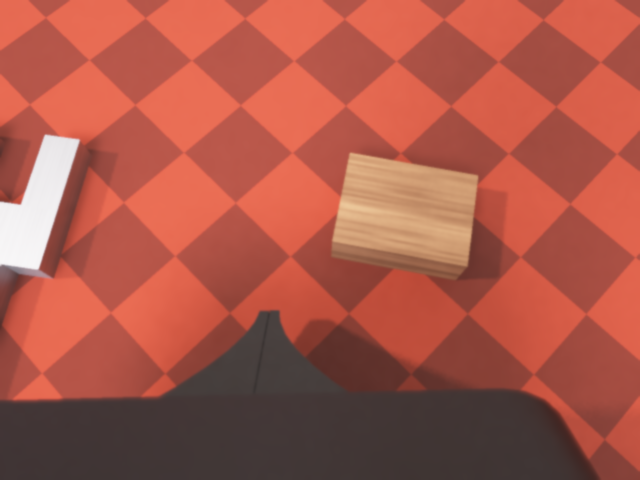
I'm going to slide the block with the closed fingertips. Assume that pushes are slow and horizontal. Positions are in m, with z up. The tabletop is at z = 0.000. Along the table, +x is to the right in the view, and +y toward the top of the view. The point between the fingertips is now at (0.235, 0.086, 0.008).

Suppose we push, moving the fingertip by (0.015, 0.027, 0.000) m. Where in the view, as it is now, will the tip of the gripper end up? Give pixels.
(337, 226)

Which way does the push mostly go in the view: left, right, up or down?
up

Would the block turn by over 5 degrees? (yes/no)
yes
